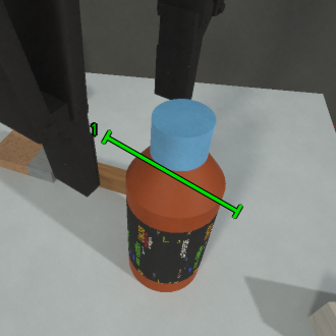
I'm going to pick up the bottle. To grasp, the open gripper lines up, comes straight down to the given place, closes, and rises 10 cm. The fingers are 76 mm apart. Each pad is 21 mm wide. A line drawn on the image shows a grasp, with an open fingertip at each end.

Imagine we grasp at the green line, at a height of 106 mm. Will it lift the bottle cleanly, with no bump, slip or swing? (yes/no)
yes
